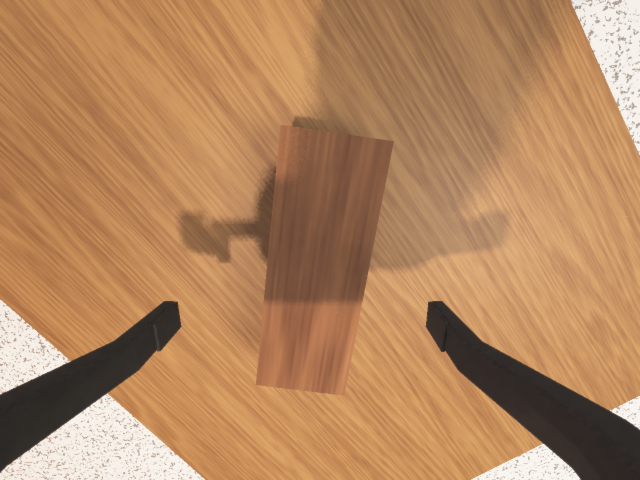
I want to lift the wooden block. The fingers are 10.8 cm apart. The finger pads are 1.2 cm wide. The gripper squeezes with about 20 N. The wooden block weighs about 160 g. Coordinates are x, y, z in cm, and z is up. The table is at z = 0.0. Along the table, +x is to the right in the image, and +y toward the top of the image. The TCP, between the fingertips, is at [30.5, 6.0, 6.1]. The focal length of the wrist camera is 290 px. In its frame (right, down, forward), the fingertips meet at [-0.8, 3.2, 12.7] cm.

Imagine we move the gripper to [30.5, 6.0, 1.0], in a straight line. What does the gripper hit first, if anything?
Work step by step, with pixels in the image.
Path of the gripper's tip: [302, 314] to [308, 271]
Height above the table: 6.1 cm to 1.0 cm
Nothing is in the way.
Answer: Nothing
